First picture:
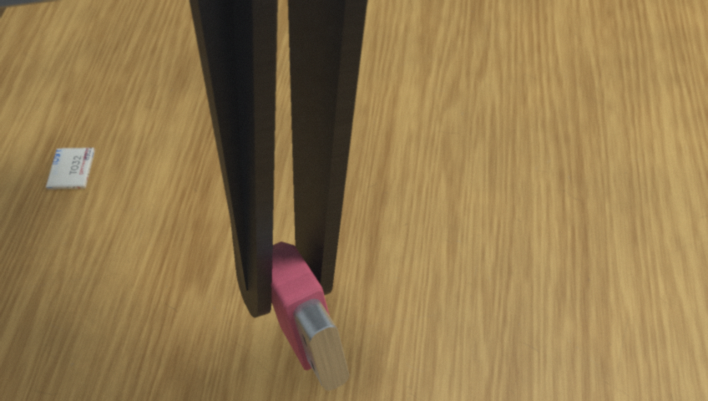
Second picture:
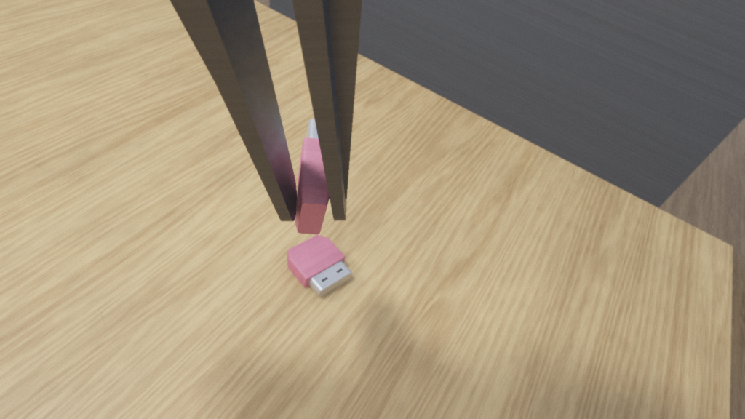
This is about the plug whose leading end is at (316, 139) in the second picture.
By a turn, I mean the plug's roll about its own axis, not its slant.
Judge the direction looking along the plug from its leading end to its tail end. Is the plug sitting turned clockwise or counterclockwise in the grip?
counterclockwise

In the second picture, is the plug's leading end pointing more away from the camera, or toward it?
away

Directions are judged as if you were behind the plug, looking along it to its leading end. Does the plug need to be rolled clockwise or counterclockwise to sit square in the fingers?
counterclockwise
